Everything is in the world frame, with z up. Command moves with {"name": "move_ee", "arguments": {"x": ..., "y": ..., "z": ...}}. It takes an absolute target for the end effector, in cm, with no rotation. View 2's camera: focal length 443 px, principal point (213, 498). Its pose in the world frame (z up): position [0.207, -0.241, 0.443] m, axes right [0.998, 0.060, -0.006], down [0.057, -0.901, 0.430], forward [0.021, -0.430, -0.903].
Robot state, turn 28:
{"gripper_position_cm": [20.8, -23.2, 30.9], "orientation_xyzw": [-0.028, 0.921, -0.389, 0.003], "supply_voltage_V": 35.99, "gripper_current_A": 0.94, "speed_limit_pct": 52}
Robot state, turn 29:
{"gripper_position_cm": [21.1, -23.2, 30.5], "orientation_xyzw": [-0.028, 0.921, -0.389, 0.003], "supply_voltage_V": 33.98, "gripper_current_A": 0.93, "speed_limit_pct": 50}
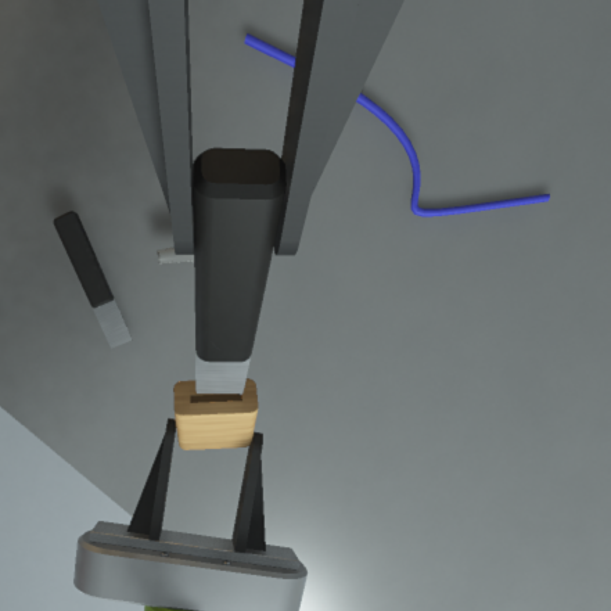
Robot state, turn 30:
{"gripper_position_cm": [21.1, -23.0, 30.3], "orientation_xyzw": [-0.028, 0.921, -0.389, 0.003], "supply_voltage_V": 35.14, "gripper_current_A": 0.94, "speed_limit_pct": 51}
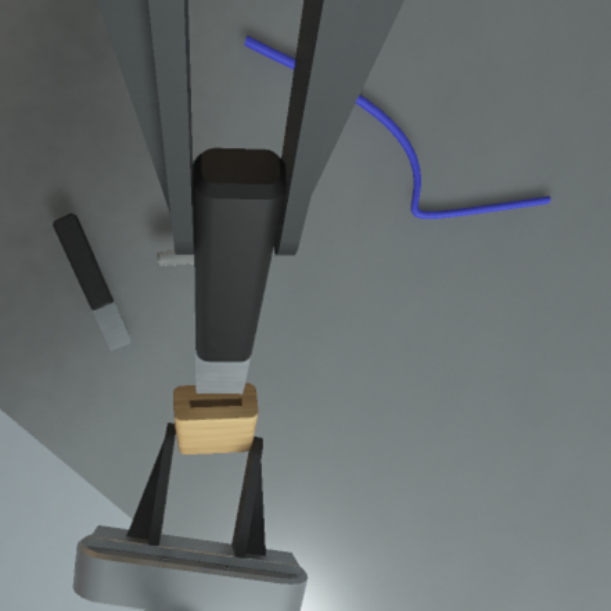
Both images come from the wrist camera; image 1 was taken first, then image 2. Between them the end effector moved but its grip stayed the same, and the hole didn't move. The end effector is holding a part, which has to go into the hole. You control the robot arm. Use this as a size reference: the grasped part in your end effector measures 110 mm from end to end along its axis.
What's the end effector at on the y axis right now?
-23.0 cm
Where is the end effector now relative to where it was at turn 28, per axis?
[0.3, 0.2, -0.6]
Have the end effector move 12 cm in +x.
{"name": "move_ee", "arguments": {"x": 33.1, "y": -23.0, "z": 30.3}}
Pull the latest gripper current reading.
0.94 A
